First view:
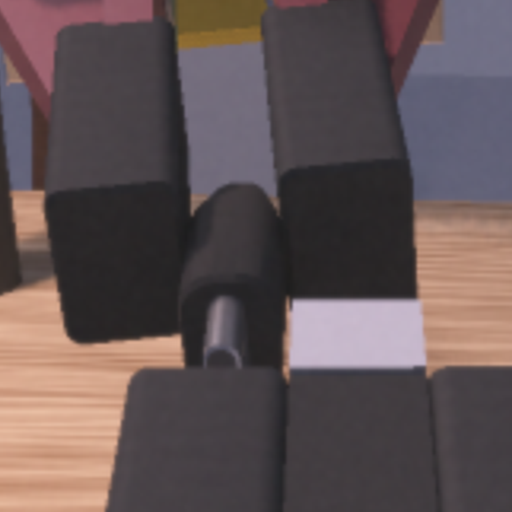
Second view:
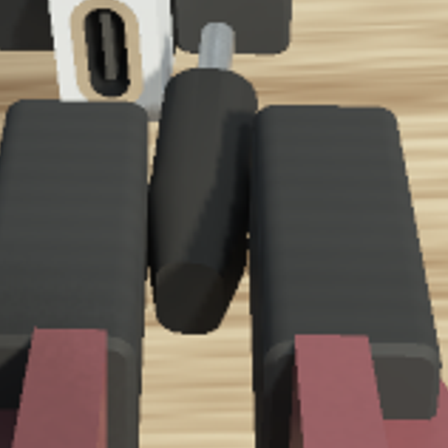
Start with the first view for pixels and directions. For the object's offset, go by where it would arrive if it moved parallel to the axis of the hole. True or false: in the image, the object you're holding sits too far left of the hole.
True
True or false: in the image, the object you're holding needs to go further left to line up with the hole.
False
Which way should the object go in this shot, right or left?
It should go right.
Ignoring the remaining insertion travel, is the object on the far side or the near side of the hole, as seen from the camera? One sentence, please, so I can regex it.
It is on the far side.
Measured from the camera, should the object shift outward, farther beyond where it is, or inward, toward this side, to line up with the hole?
Inward
